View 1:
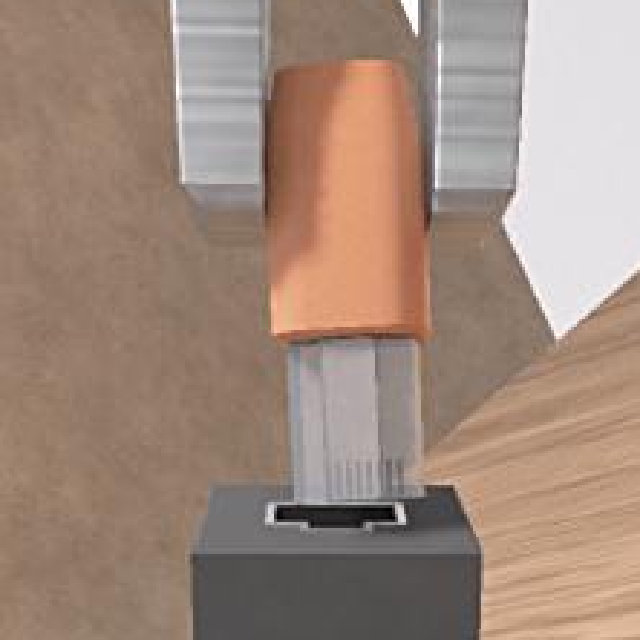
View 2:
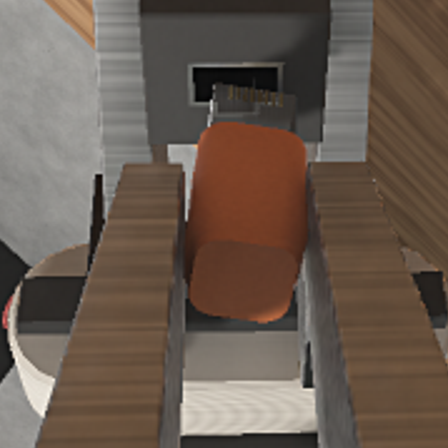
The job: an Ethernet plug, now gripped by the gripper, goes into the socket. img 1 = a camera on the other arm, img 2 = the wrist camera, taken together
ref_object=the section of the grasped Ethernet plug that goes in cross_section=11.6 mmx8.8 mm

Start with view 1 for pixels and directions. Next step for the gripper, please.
Swing the Ethernet plug's rear end 3° right and 14° toward the camera, pivoting on its leading end. Turn it 9° counterclockwise, as seen from its rear end. Move the Ethernet plug 2.4 mm left and 2.8 mm away from the camera. Then slide it straight in.
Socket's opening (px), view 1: (335, 514)
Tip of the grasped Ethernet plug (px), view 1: (360, 501)
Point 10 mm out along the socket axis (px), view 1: (335, 411)
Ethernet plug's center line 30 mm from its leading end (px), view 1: (346, 179)
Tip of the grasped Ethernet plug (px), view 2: (252, 108)
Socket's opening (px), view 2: (235, 84)
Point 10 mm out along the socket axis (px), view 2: (235, 134)
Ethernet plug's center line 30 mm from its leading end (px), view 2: (245, 234)
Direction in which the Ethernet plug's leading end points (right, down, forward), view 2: [-0.01, -0.51, 0.86]
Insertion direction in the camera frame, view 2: [-0.05, -0.70, 0.71]
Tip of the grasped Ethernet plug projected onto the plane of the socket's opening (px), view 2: (252, 98)
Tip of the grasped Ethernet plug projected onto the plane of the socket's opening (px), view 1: (360, 521)

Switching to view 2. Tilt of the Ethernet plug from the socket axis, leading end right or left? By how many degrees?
Right, 2°

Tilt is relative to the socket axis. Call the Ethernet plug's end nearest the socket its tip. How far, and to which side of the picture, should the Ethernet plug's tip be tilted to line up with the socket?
2° to the left
